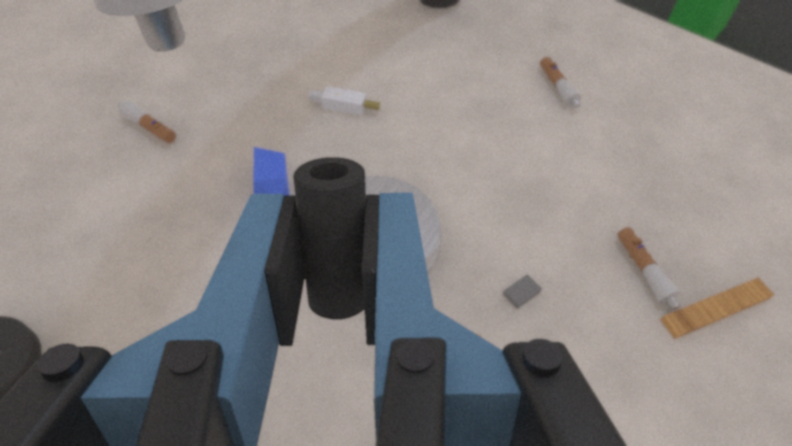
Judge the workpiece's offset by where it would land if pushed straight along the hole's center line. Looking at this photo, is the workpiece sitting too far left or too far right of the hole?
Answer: It's sitting too far left.
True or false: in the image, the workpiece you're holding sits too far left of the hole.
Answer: True
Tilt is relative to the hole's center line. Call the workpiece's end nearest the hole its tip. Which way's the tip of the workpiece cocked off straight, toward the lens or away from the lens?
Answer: Away
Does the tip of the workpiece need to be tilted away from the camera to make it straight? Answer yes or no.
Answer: no
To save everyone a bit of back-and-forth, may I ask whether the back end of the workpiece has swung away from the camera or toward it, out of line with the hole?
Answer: Toward
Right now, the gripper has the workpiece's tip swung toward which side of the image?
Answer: Right
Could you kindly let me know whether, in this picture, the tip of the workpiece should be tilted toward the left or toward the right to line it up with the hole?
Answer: The tip should be tilted toward the left.
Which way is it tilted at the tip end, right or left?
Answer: right
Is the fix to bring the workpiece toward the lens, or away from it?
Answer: Toward the lens, 11.2 mm.
